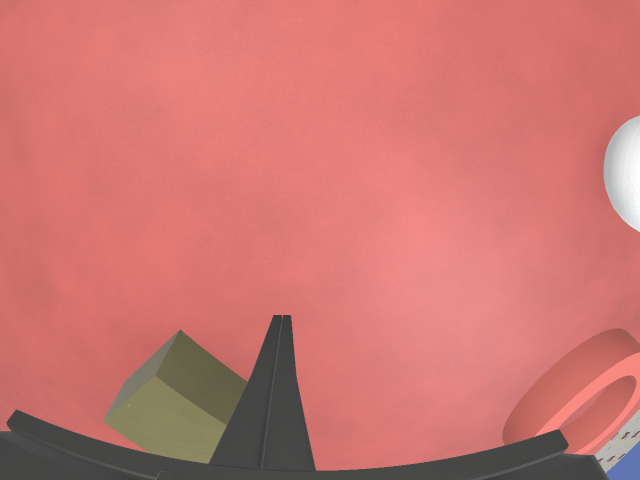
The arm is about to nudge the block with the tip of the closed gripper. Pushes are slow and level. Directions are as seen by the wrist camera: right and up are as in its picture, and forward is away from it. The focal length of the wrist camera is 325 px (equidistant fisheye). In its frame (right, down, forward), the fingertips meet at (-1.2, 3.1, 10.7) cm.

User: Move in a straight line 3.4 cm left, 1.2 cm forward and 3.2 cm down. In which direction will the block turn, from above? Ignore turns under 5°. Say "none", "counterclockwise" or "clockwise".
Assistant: none

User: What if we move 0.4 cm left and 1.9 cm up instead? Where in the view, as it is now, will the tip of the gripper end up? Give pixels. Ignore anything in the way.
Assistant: (271, 276)

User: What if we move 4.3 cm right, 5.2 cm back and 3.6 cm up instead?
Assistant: (483, 216)

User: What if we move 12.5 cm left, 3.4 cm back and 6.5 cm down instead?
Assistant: (11, 456)

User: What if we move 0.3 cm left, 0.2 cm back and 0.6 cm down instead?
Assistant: (274, 349)
